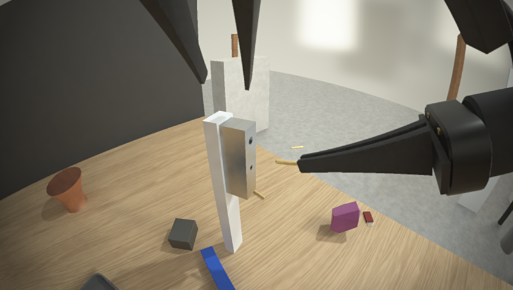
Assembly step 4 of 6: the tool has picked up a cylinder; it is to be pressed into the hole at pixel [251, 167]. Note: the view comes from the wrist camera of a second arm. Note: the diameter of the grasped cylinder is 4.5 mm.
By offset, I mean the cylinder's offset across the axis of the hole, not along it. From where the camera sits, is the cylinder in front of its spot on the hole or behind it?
behind

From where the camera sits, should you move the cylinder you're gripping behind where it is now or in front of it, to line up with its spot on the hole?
In front

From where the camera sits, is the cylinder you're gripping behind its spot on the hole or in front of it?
Behind

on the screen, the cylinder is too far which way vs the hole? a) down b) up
b

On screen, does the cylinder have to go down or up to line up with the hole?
Down

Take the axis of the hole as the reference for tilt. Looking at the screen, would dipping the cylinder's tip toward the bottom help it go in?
No
